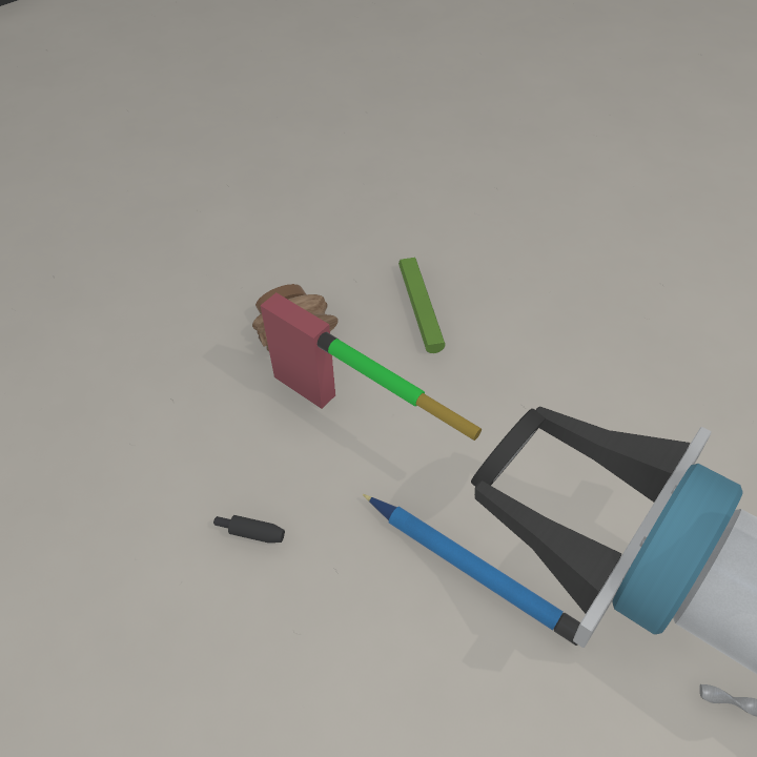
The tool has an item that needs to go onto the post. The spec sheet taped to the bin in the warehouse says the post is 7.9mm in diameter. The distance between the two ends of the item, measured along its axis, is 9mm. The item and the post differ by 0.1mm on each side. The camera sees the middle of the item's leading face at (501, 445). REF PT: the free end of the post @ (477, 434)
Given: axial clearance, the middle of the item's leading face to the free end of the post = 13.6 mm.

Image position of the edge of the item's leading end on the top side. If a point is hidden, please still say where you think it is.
(532, 407)
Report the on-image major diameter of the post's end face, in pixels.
14 px
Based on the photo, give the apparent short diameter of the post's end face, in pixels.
3 px
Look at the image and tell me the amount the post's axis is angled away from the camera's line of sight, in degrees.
76 deg
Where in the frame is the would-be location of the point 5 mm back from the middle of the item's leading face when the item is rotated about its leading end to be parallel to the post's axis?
(508, 449)
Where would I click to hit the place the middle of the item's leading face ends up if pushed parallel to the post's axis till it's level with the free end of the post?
(480, 432)
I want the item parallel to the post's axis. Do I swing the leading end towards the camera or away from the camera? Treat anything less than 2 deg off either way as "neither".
away
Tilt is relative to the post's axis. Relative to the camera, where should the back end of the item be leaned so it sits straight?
Toward the camera
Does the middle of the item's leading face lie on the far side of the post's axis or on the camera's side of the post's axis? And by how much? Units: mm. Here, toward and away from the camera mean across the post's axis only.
Hard to tell from this view: somewhere between 6.0 mm to the camera's side and 5.0 mm to the far side. I'd look again from closer, or from another side.
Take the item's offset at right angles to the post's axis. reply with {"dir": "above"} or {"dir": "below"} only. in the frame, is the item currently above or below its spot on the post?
{"dir": "above"}
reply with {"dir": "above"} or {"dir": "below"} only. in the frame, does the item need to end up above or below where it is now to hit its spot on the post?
{"dir": "below"}
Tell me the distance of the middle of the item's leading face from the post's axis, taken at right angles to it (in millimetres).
2.9 mm
